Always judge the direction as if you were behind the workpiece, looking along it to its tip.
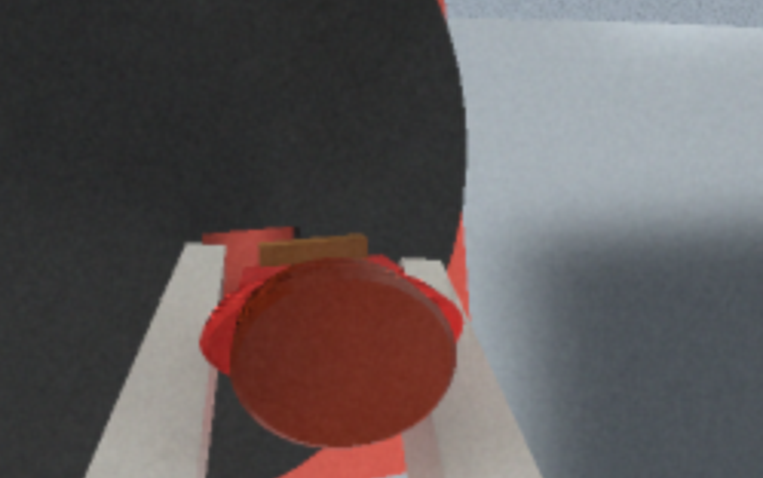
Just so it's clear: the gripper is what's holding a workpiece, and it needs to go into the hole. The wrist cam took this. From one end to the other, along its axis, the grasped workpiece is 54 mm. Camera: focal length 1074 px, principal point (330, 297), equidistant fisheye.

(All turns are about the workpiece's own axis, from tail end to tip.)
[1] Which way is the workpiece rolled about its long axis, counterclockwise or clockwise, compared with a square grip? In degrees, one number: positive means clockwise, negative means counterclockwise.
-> -9
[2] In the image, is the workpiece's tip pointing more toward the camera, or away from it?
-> away
